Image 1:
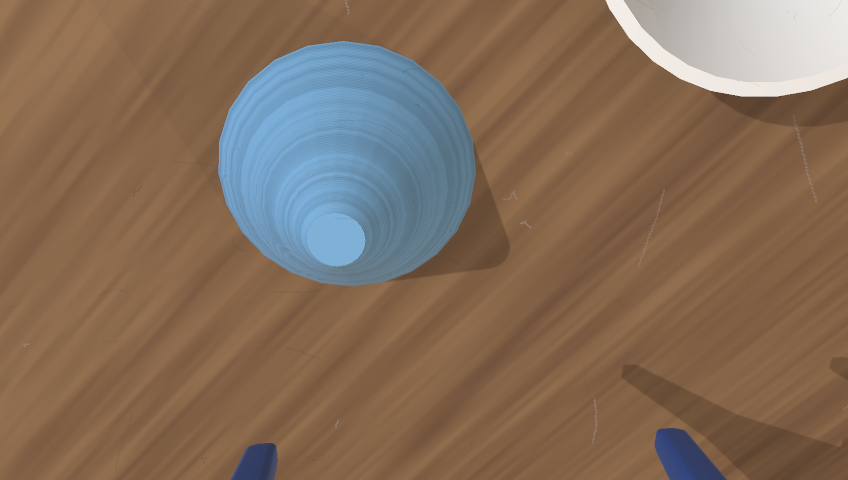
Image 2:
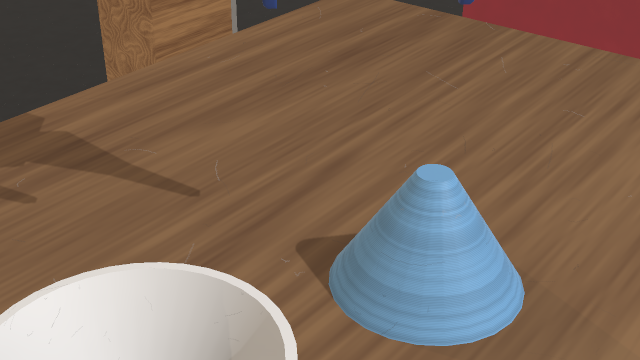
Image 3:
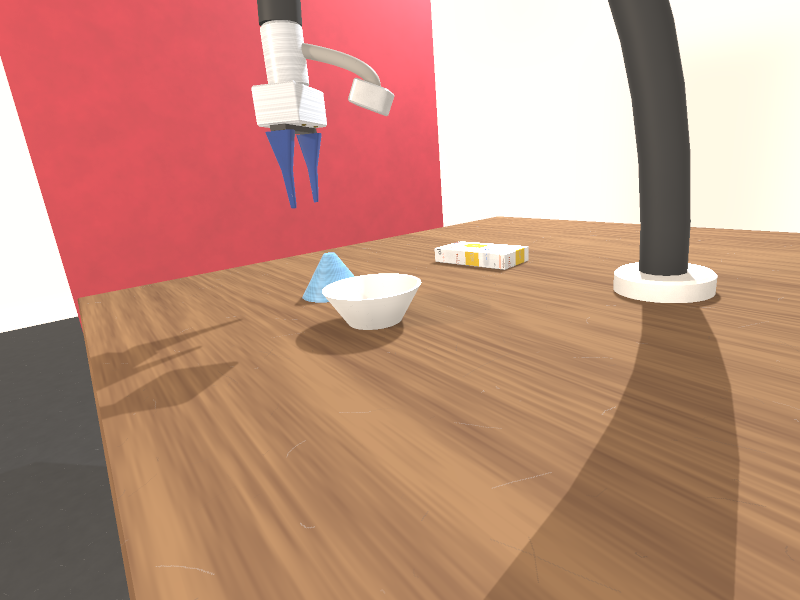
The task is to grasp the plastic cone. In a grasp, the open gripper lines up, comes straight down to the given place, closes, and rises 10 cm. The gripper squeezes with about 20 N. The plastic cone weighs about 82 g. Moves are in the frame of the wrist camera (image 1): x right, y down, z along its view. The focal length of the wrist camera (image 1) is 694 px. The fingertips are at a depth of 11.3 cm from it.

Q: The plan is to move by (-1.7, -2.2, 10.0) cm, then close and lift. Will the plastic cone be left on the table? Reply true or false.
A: true

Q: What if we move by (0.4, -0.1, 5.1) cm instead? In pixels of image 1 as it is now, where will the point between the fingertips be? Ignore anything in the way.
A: (472, 379)

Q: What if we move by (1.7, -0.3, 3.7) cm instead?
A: (537, 383)

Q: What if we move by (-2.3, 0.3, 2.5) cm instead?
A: (346, 423)
